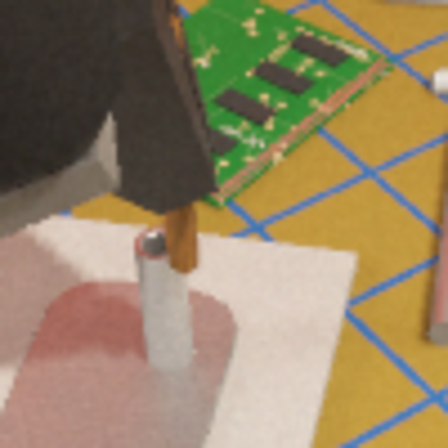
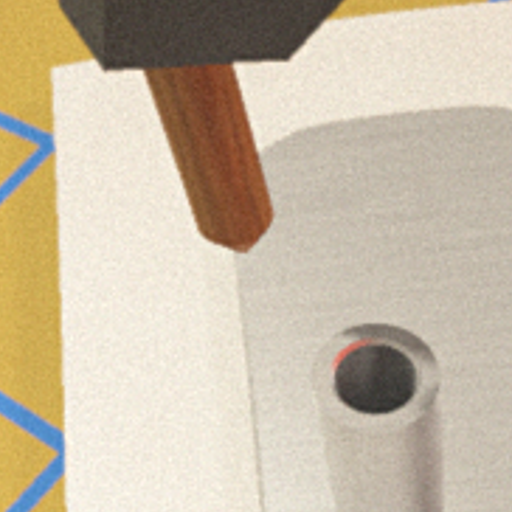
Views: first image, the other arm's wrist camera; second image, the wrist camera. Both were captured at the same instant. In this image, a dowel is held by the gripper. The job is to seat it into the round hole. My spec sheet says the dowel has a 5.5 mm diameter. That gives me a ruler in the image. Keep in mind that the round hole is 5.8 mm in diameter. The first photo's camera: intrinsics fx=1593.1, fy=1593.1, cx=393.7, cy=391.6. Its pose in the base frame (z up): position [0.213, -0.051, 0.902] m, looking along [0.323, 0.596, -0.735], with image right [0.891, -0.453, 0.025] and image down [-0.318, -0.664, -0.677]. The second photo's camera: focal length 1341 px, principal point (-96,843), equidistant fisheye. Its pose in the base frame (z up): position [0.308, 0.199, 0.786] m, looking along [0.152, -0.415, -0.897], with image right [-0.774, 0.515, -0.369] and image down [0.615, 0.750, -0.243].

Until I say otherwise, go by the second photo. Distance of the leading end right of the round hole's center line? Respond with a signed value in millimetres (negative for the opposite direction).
-7.3

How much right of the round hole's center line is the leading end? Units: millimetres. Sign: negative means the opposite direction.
-7.3

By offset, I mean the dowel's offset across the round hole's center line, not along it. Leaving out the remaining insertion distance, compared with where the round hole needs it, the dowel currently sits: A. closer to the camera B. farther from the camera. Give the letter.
B

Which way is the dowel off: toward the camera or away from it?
Away from the camera, 10.6 mm.

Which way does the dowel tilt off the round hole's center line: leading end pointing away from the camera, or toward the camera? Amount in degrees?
toward, 3 degrees
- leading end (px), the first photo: (185,274)
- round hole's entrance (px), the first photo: (158,243)
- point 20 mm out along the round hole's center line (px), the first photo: (148,156)
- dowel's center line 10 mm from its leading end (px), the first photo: (181,233)
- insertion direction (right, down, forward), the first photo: [-0.03, 0.68, 0.74]
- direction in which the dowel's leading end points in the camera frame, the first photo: [-0.03, 0.64, 0.77]
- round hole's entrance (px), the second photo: (375,376)
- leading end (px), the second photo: (243,247)
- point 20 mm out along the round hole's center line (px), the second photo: (347,182)
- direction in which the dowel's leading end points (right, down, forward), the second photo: [0.38, 0.28, 0.88]
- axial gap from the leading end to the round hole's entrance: 3.1 mm
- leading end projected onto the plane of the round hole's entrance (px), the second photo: (250,273)
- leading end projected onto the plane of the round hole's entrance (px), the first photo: (186,286)
